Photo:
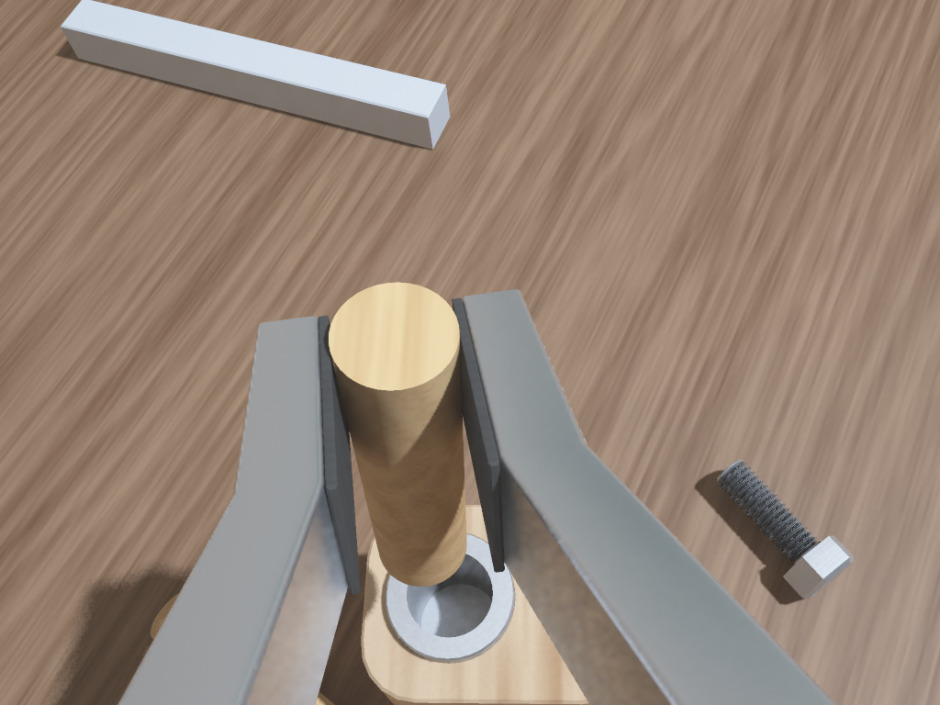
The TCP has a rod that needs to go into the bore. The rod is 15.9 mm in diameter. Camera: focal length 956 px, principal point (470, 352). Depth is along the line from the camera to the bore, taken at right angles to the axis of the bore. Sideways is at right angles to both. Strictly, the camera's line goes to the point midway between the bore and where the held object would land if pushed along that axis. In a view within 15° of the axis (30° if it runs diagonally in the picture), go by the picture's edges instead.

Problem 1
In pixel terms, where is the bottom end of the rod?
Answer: (422, 543)
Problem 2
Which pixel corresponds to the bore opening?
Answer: (449, 593)
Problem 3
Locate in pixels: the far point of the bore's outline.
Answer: (435, 554)
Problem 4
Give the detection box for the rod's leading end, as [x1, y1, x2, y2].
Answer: [378, 503, 466, 586]
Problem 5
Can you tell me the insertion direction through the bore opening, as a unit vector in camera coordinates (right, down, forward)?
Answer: [0.08, 0.49, 0.87]
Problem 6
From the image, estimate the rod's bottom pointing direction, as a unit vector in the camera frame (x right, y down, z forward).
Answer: [0.01, 0.55, 0.83]
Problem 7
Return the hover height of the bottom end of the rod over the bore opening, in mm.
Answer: 38.8 mm
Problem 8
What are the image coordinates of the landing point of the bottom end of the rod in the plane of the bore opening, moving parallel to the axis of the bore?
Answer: (443, 600)
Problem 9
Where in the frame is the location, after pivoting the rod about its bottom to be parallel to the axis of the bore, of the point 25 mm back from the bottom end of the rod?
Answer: (403, 494)
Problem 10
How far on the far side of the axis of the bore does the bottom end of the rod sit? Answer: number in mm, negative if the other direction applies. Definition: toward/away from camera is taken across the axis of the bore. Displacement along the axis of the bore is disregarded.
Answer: -0.9
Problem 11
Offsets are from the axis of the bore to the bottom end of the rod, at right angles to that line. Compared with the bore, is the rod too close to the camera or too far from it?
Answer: Too close
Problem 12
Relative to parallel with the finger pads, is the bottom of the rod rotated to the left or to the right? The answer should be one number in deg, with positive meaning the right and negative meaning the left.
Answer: 0
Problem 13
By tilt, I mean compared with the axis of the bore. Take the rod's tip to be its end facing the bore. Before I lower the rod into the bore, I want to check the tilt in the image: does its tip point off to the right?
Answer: No
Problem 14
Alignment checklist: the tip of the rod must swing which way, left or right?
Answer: right
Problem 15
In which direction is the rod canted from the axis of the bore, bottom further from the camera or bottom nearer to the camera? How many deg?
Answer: Nearer, 3°
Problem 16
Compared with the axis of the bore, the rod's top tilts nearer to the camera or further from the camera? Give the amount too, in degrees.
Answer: Further, 3°
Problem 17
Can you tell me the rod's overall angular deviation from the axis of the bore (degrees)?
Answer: 6°
